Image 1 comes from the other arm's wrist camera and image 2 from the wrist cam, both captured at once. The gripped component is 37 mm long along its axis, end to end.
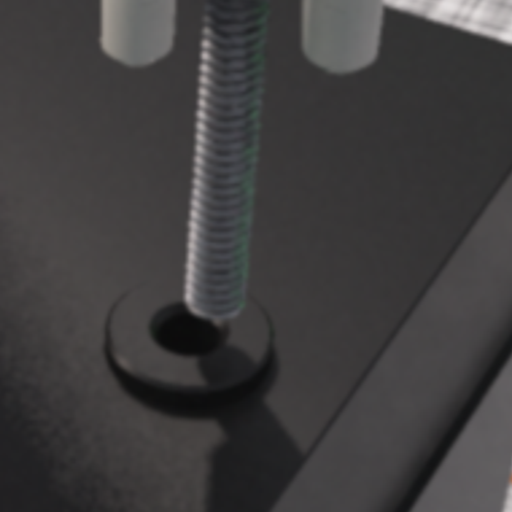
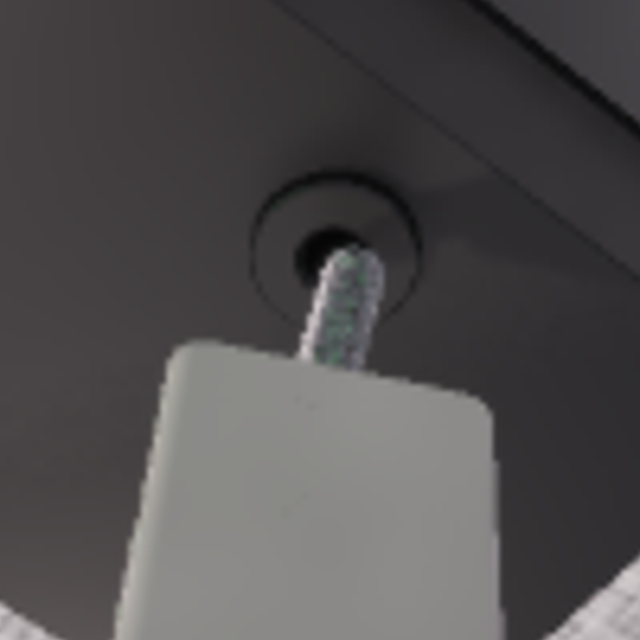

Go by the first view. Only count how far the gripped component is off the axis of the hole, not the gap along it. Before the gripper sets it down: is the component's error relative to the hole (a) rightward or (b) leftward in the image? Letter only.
a
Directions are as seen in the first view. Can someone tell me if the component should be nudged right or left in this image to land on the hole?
It should be nudged left.
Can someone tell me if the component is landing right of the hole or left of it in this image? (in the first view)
It's landing right of it.
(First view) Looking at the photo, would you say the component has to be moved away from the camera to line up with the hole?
Yes
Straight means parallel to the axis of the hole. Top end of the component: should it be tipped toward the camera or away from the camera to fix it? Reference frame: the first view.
toward
